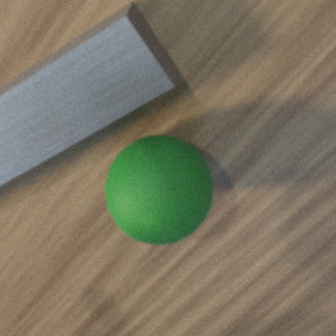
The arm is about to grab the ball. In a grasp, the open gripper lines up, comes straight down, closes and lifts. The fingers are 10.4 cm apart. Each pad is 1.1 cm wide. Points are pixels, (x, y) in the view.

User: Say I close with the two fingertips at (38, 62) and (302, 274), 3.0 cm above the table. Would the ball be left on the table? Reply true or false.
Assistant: true
